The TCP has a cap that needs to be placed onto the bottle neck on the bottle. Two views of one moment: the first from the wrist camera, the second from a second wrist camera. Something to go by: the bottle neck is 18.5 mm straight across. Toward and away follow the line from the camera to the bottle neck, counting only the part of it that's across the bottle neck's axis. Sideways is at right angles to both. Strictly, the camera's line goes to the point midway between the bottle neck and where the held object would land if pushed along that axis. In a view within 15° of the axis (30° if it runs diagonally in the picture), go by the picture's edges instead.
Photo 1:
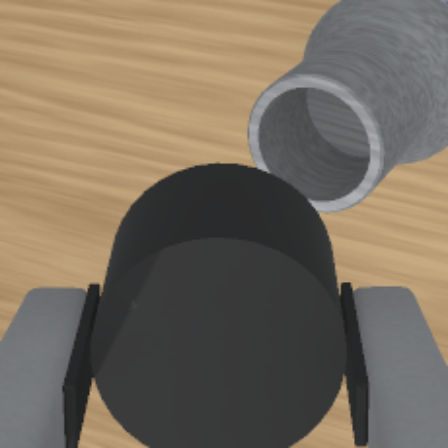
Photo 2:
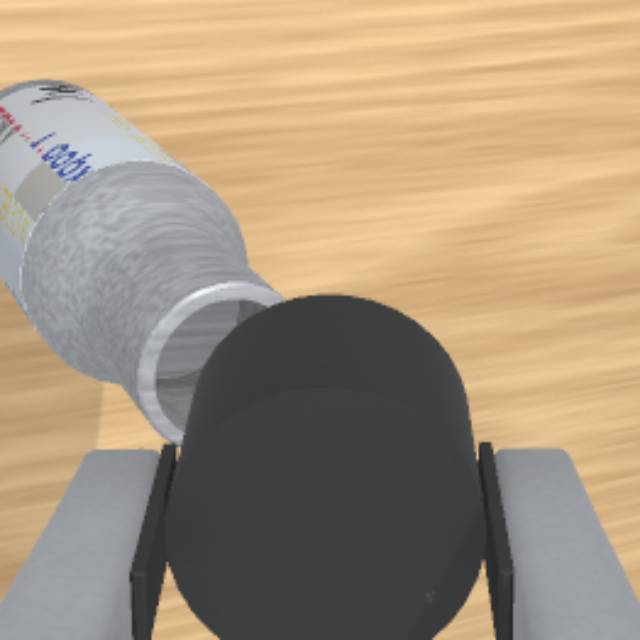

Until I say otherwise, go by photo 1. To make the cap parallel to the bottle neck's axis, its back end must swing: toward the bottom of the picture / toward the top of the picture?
Up
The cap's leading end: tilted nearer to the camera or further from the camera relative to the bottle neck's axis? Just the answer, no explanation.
Further
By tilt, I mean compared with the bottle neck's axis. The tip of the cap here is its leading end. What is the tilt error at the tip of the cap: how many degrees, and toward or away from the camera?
18° away from the camera
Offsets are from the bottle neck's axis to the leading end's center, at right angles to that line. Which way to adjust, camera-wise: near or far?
Near.
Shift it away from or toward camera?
Toward
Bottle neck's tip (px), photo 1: (313, 145)
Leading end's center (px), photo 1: (222, 265)
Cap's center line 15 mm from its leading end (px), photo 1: (219, 337)
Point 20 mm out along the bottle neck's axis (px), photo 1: (244, 206)
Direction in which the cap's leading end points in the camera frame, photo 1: [-0.01, -0.26, 0.96]
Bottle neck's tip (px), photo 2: (226, 369)
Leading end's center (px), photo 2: (330, 422)
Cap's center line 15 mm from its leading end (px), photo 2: (326, 512)
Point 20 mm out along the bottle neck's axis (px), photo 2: (304, 453)
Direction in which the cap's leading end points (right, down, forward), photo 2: [-0.01, -0.26, 0.96]
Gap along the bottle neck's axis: 24.8 mm
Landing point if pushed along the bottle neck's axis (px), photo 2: (229, 322)
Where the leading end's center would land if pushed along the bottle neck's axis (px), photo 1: (309, 181)
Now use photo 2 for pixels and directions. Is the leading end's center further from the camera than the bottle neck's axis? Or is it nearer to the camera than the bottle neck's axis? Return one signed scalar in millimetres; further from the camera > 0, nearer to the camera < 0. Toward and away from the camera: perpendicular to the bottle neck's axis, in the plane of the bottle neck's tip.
-3.7
